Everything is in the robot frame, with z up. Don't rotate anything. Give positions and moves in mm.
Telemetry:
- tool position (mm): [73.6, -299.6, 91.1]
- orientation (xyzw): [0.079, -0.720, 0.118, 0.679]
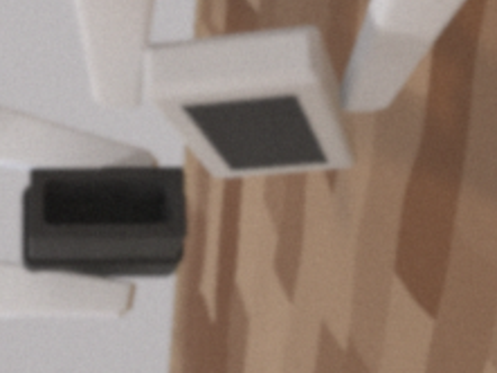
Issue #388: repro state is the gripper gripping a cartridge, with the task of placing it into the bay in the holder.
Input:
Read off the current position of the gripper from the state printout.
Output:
[73.6, -299.6, 91.1]
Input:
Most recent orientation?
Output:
[0.079, -0.720, 0.118, 0.679]
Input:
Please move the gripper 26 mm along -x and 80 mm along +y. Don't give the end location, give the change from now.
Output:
[-26.0, 80.0, 0.0]
